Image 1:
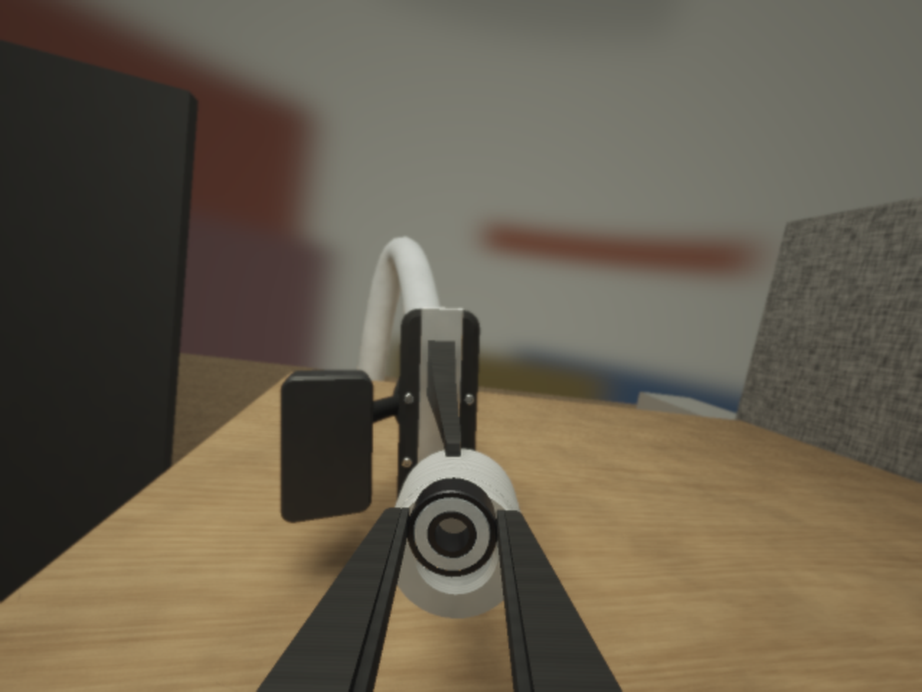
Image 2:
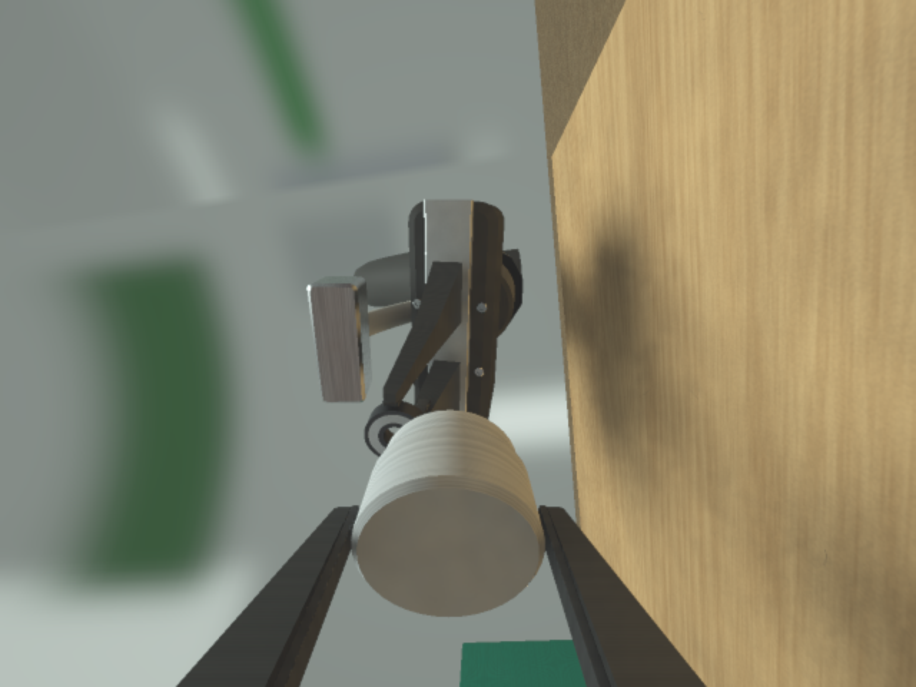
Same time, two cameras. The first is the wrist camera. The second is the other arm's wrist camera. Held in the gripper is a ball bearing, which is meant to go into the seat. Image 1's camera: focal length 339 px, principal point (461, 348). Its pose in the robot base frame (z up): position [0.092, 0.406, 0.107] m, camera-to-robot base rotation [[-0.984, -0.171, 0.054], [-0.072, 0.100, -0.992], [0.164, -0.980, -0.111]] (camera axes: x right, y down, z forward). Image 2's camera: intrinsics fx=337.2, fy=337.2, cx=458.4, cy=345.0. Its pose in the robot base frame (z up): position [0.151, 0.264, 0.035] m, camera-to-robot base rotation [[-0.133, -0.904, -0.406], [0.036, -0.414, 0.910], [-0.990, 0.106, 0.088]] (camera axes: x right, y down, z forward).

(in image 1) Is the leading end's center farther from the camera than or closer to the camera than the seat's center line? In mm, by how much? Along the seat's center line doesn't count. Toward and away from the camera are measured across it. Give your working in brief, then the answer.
Image 1: leading end at (453, 518), seat at (455, 554)
Image 2: leading end at (395, 437), seat at (450, 467)
Let g be the gap along the axis, d the offset away from image 1's camera, and s the offset to the right in image 1
s ≈ -0.9 mm
In image 1 it looks -6.4 mm out along the axis: 0.57 g + 0.82 d + 0.01 s = -6.4
In image 2 it looks -16.0 mm across the axis (right is positive): 1.0 d + 0.05 s = -16.0
Solving: g = 11.7 mm, d = -16.0 mm
Answer: closer, 16.0 mm

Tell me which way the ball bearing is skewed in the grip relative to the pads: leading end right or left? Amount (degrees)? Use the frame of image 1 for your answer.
right, 1°
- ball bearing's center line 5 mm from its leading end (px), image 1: (452, 532)
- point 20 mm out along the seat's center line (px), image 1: (452, 626)
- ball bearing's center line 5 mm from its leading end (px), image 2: (398, 426)
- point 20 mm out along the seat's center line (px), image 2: (452, 421)
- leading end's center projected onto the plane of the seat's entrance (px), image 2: (386, 465)
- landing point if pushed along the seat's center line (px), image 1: (455, 491)
